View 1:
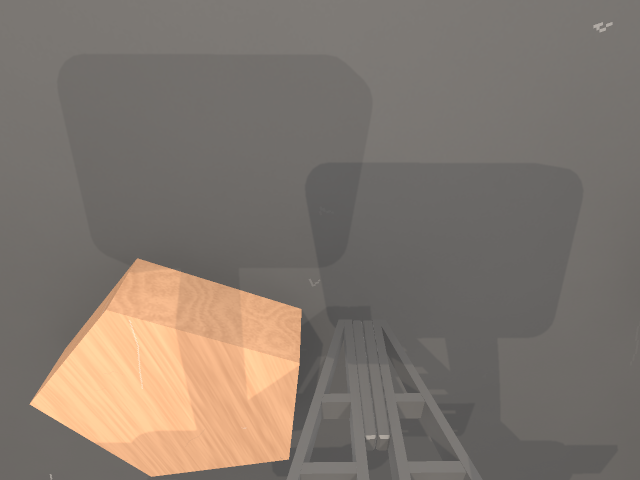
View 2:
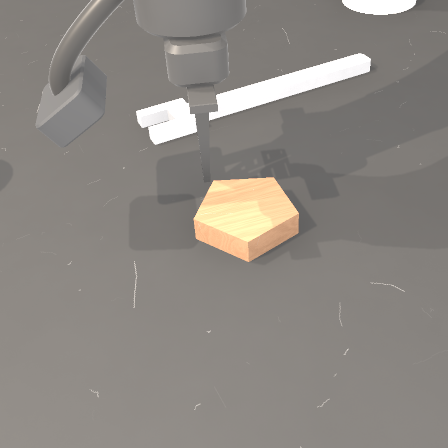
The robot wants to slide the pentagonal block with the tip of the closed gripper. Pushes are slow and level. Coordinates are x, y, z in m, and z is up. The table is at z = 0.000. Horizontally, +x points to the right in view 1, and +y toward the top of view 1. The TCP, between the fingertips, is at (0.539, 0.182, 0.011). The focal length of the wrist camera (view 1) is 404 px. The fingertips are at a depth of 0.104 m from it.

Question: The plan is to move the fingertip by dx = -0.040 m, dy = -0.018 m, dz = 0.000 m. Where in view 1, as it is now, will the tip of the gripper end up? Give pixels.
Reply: (215, 372)

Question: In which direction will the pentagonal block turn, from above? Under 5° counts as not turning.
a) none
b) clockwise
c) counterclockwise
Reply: c

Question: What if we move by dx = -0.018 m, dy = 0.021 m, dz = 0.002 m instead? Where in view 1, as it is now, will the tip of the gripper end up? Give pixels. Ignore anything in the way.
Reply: (285, 268)
